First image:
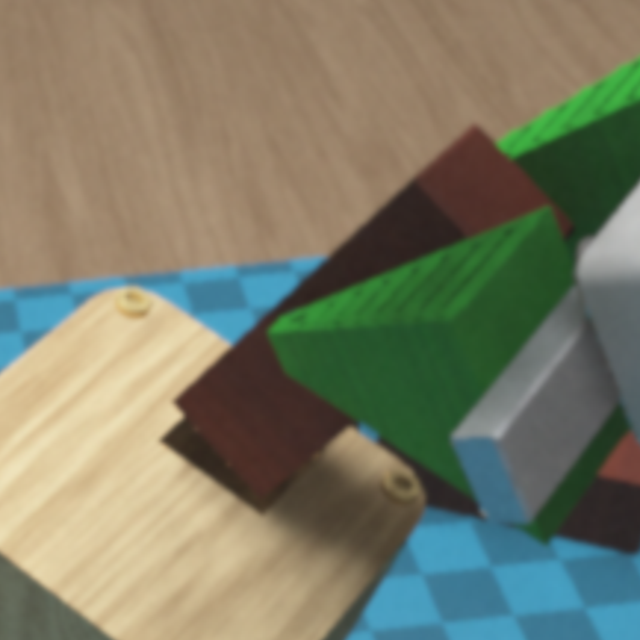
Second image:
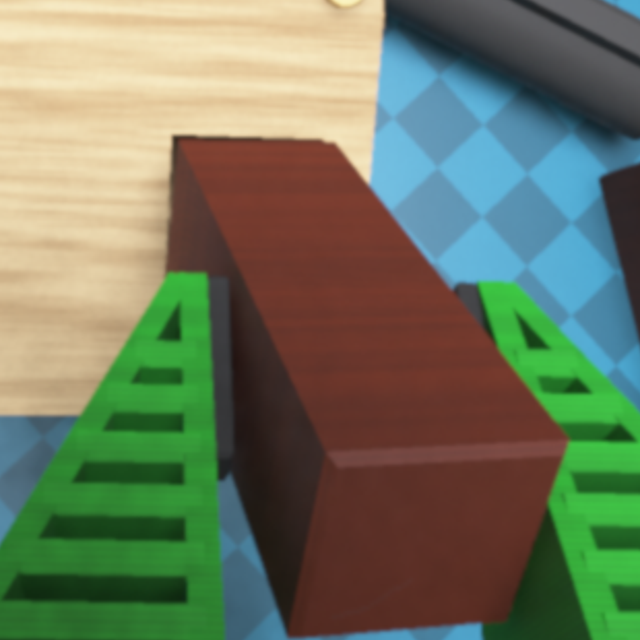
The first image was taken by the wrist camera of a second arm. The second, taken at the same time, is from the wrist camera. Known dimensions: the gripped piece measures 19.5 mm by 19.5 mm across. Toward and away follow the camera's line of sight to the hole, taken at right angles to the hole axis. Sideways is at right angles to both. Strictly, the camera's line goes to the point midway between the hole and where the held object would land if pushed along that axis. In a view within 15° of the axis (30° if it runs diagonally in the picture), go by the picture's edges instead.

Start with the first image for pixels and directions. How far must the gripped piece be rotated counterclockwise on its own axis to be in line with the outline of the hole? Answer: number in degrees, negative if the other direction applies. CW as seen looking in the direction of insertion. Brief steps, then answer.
Across its tip, its midline runs from (203, 378) to (284, 465)
Matched to the hole, that would run from (203, 378) to (284, 465)
So it's rolled about 0°
So: 0
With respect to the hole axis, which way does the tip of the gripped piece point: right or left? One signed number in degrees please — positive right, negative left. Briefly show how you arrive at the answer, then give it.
Tip at (243, 421)
50 mm back along its center line: (458, 237)
If it were straight, that would be at (357, 179)
The difference has a component of 117.1 px right
At about 7.68 px/mm, that's 117.1 / 7.68 = 15.2 mm
Its tail end leans asin(15.2 / 50) = 18° that way, so its tip points left
So: -18
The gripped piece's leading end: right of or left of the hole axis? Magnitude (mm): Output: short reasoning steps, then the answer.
Tip at (243, 421), hole at (243, 443)
Gap along the axis ≈ 4.7 mm
Pushed straight in, it lands at (234, 441)
Its miss has a component of 8.6 px left
Scale that way ≈ 6.54 px/mm
Offset = 8.6 / 6.54 = 1.3 mm
So: left, 1.3 mm
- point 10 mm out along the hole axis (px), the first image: (263, 401)
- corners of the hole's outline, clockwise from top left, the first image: (156, 440), (224, 376), (327, 447), (262, 516)
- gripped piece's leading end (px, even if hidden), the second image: (245, 209)
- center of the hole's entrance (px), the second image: (243, 212)
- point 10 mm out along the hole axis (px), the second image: (258, 226)
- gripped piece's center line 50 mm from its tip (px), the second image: (389, 479)
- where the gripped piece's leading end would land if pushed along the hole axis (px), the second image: (239, 203)
